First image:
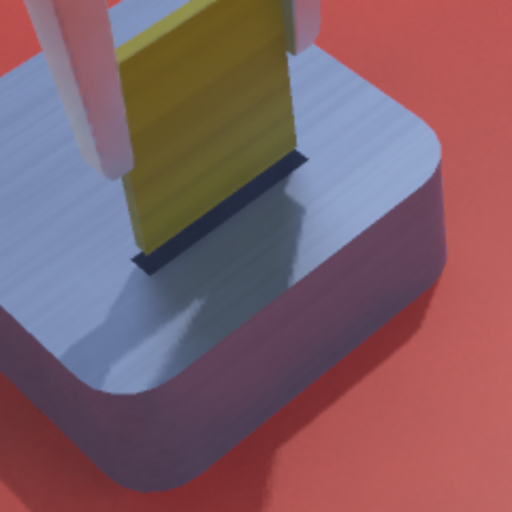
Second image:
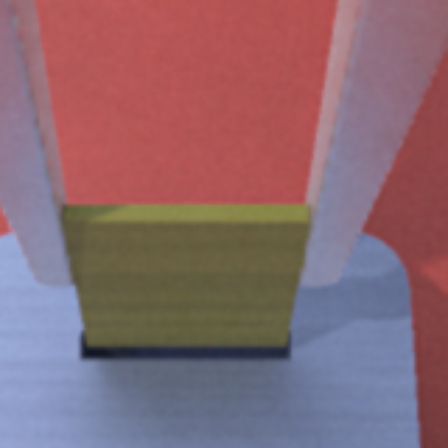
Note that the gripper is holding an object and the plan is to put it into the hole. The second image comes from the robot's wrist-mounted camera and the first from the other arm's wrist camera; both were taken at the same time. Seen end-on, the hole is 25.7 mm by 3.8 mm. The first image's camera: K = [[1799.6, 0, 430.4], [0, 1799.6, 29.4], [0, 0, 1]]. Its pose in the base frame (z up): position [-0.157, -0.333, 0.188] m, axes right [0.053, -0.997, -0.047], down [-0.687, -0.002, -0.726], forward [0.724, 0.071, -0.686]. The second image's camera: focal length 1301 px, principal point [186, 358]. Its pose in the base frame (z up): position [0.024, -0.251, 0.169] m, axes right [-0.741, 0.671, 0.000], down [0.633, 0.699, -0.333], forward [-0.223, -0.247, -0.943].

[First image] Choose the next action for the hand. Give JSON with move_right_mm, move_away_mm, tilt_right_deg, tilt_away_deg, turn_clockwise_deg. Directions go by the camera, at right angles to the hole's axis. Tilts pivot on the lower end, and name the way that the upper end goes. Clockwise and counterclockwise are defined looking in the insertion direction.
{"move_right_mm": 0.1, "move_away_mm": 0.1, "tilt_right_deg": -1, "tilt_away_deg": 2, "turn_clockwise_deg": 0}
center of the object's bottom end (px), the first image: [218, 196]
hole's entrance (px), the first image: [221, 208]
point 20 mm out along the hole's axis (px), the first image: [200, 94]
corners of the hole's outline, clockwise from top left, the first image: [130, 259], [289, 144], [309, 159], [149, 276]
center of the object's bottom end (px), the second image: [186, 337]
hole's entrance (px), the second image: [185, 345]
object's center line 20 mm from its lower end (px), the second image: [186, 265]
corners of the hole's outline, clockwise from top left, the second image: [80, 330], [290, 330], [291, 360], [79, 360]
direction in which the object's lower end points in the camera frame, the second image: [0.00, 0.37, 0.93]
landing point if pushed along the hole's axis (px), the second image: [186, 344]
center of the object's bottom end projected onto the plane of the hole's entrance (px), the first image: [221, 209]
